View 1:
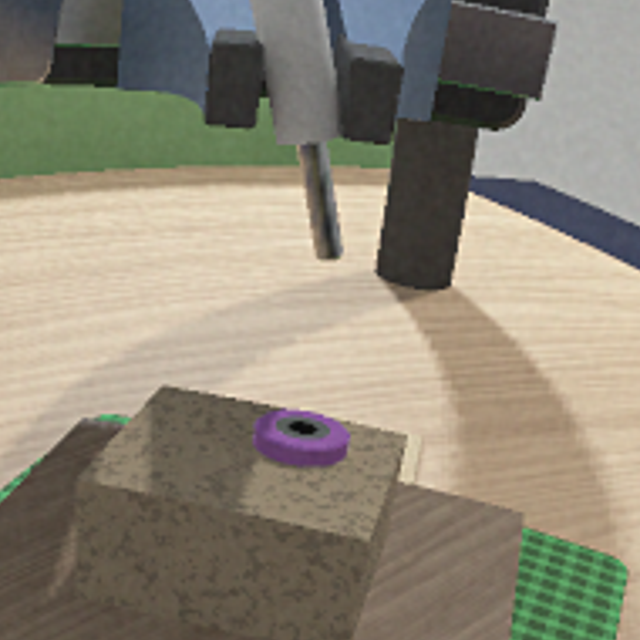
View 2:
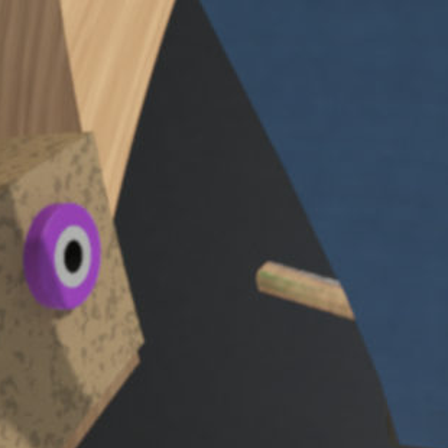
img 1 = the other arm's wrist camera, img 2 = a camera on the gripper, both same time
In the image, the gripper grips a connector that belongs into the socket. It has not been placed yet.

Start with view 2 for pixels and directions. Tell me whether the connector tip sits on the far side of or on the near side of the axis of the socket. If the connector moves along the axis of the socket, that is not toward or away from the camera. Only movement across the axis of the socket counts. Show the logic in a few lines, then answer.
View 2: tip at (263, 275), socket at (73, 256)
View 1: tip at (330, 258), socket at (302, 428)
Let g be the gap along the axis, d the offset away from view 2's camera, and s the offset downward in view 2
s ≈ 1.4 mm
In view 2 it looks 23.4 mm out along the axis: 0.8 g + 0.6 d - 0.01 s = 23.4
In view 1 it looks 24.8 mm out along the axis: 0.91 g - 0.26 d - 0.32 s = 24.8
Solving: g = 28.2 mm, d = 1.5 mm
So: far side
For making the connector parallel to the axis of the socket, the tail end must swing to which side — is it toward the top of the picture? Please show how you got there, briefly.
Tip at (263, 275)
10 mm back along its center line: (332, 297)
If it were straight, that would be at (341, 280)
The difference has a component of 17.0 px toward the bottom of the picture
At about 8.45 px/mm, that's 17.0 / 8.45 = 2.0 mm
Its tail end leans asin(2.0 / 10) = 12° that way, so its tip points toward the top of the picture
So: yes
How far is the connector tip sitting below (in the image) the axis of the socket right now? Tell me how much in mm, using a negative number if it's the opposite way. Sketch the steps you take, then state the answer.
Tip at (263, 275), socket at (73, 256)
Gap along the axis ≈ 28.1 mm
Pushed straight in, it lands at (79, 267)
Its miss has a component of 10.4 px toward the bottom of the picture
Scale that way ≈ 7.28 px/mm
Offset = 10.4 / 7.28 = 1.4 mm
So: 1.4
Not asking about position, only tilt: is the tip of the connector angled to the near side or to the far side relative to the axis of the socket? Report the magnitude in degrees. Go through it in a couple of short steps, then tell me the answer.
If it were straight, the connector would be seen about 69° from end-on
It's seen about 59° from end-on
Its tail end leans 69 - 59 = 10° to the near side, so its tip points to the far side
So: far side, 10°
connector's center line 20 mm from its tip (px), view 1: (308, 123)
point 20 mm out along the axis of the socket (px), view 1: (320, 306)
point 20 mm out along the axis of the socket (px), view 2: (199, 261)
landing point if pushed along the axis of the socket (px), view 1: (304, 434)
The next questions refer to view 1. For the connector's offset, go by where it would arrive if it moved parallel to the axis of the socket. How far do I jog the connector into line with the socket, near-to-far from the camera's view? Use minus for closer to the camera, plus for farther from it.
+2.1 mm
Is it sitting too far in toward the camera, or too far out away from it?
Too far in toward the camera
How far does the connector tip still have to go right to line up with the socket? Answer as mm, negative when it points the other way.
-0.4
